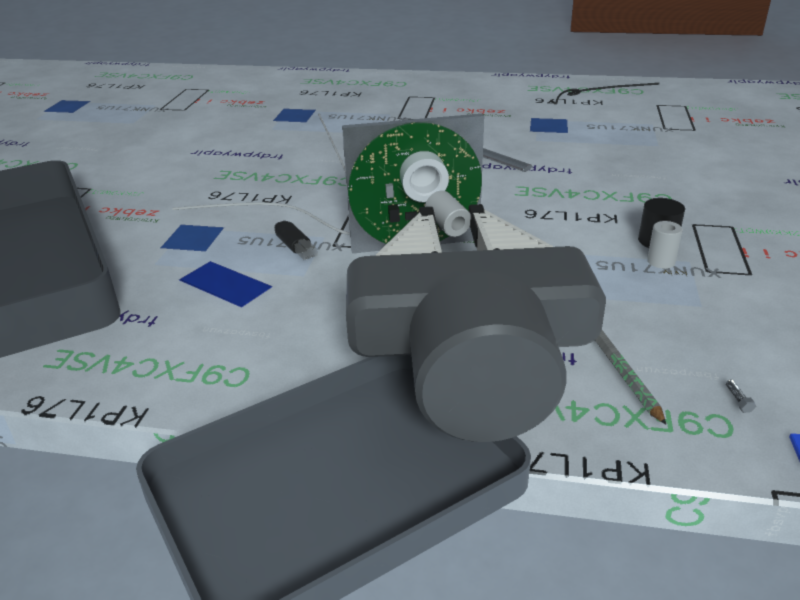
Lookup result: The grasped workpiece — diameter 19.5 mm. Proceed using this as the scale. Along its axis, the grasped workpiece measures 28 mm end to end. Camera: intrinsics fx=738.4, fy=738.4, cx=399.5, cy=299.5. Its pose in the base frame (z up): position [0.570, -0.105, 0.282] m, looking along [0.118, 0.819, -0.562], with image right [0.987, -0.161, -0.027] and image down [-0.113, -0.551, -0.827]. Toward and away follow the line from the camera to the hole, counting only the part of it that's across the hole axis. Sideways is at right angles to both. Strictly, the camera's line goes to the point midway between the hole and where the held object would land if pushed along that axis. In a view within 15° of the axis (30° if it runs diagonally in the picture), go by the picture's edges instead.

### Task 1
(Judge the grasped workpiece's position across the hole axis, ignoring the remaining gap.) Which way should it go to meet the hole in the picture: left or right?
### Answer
Left
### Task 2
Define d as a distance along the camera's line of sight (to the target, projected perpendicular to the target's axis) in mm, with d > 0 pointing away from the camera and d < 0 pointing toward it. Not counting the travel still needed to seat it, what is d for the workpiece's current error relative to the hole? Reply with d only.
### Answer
1.4
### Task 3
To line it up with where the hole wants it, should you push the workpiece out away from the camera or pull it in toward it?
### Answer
Pull in
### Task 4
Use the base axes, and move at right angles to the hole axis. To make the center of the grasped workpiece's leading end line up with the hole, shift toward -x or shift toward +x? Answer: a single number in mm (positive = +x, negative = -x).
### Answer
-1.6
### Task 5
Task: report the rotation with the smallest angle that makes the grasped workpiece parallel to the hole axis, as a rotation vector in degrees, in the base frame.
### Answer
[-2, 0, -15]
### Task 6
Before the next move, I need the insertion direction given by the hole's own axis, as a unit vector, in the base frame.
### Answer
[0.00, 1.00, 0.00]
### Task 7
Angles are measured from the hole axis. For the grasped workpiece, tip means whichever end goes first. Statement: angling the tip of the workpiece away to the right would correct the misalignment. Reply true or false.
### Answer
true
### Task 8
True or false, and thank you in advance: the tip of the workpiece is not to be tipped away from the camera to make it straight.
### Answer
False
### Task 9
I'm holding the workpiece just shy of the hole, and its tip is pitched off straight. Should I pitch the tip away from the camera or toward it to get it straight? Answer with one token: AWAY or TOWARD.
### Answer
AWAY
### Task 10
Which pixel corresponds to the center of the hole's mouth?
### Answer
(425, 180)
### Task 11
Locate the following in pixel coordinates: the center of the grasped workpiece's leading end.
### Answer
(438, 204)
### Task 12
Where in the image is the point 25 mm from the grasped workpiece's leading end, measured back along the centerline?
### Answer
(456, 221)
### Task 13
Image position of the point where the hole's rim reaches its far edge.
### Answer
(431, 192)
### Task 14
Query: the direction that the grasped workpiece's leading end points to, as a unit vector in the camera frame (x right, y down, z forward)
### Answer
[-0.40, -0.53, 0.75]
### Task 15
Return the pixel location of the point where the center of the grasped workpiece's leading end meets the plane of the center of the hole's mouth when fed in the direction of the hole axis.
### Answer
(428, 181)
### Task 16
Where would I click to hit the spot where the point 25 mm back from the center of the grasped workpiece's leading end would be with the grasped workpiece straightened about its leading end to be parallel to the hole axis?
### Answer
(446, 221)
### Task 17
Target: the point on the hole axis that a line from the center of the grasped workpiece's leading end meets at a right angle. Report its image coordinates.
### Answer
(436, 203)
